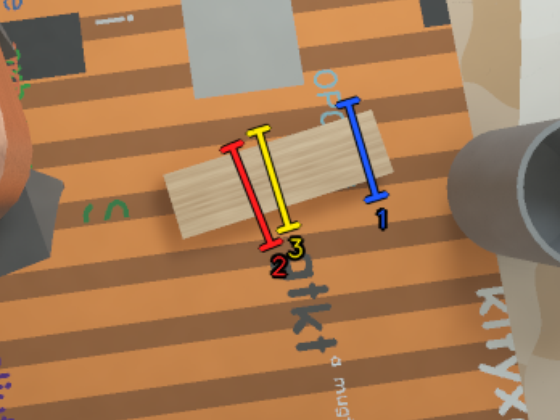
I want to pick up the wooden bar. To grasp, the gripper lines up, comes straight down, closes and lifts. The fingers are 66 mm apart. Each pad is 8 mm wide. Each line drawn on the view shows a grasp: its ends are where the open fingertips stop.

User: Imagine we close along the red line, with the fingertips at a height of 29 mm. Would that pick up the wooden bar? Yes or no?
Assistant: No
